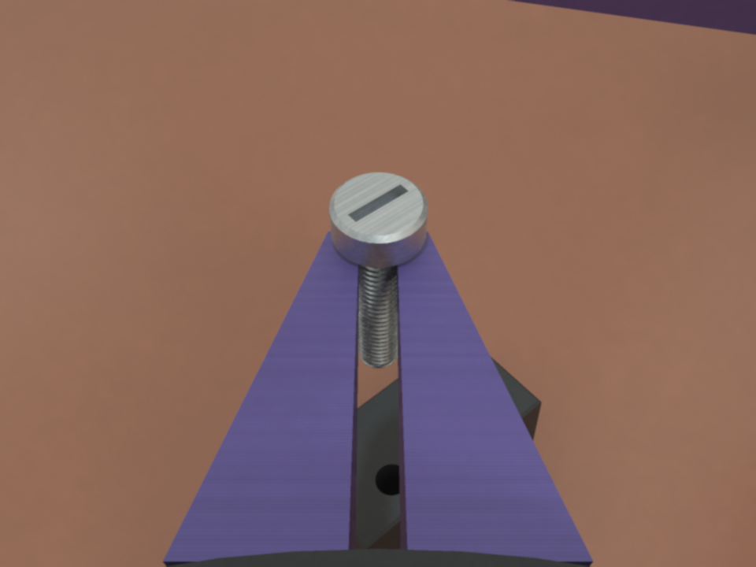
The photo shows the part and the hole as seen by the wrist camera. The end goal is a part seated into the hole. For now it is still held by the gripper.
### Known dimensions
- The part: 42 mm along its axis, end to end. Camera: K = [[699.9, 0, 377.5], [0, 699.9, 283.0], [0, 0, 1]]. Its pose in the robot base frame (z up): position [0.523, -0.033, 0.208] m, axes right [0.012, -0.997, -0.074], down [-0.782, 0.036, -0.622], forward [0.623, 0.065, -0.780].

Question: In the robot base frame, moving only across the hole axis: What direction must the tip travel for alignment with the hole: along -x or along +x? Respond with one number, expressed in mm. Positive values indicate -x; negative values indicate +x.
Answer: 0.0
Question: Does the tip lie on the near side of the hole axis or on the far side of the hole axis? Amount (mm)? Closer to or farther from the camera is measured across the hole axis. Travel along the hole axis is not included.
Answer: 0.1 mm to the near side
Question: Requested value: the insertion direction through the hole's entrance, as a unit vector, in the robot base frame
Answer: [0.00, 0.00, -1.00]
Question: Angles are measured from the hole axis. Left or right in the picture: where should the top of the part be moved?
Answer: Left
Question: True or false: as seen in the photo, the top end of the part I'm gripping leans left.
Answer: False
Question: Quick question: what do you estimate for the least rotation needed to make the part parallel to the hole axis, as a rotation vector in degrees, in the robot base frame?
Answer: [-4, 0, 0]
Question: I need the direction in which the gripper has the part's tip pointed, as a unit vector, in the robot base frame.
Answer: [0.00, 0.07, -1.00]
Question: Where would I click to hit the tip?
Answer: (378, 352)
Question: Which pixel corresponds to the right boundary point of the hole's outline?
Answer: (407, 477)
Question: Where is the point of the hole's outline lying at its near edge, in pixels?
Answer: (393, 495)
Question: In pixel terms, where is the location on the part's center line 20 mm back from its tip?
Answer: (378, 290)
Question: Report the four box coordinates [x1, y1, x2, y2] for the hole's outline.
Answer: [375, 464, 408, 495]
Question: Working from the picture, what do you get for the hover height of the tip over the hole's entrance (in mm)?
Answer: 62.5
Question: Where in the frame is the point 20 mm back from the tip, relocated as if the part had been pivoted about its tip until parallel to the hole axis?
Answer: (370, 291)
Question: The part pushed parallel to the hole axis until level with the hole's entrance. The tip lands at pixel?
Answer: (395, 479)
